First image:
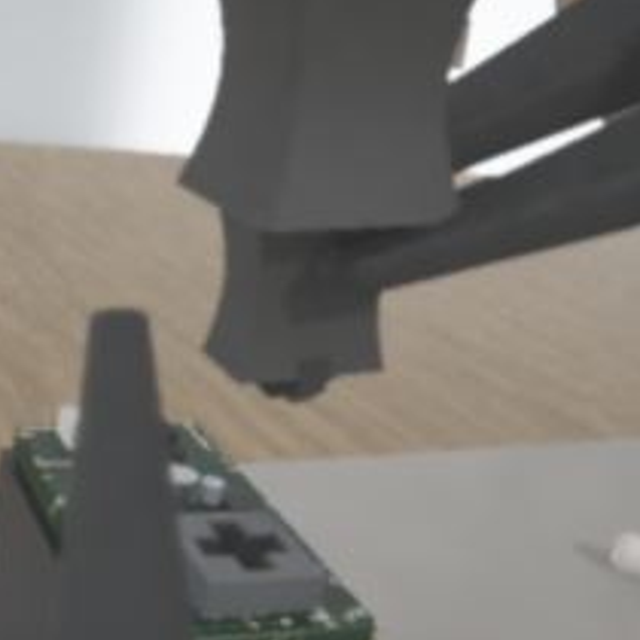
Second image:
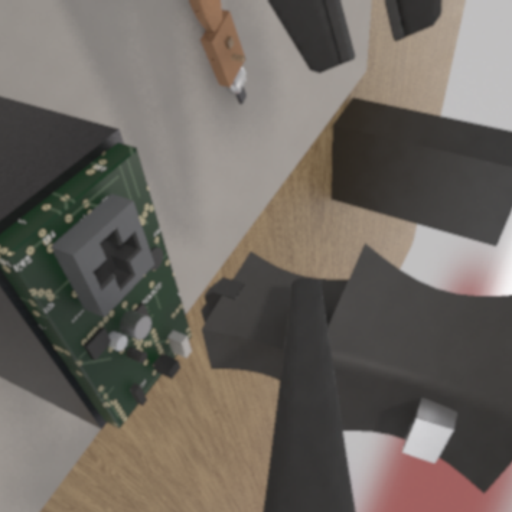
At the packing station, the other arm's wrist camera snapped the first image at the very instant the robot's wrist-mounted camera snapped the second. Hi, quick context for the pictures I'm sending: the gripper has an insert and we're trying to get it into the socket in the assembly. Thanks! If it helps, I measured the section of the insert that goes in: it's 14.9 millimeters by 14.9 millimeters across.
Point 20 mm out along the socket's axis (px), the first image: (264, 440)
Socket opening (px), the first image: (241, 544)
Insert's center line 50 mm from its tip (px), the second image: (422, 366)

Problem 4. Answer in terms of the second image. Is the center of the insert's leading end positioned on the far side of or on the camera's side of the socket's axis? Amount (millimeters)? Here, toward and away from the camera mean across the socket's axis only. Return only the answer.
Camera's side, 1 mm

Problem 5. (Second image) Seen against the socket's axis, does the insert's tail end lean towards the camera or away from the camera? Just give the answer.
Away

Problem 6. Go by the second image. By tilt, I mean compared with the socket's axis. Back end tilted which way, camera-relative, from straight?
Away from the camera.
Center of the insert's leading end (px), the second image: (208, 302)
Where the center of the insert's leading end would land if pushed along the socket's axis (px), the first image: (251, 543)
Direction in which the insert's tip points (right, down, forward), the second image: [-0.93, -0.28, 0.23]
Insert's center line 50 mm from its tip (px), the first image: (329, 70)

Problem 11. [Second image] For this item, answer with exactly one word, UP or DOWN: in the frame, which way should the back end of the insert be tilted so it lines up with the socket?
DOWN

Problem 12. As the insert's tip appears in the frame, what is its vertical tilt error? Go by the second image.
Tip tilted down
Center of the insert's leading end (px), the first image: (286, 394)
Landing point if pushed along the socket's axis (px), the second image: (113, 266)
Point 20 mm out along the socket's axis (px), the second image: (184, 285)
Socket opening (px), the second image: (118, 260)

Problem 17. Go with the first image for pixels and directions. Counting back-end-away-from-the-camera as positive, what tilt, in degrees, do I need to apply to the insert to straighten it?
2.4 degrees

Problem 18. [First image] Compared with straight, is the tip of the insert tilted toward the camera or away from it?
The tip is tilted 2.4° away from the camera.
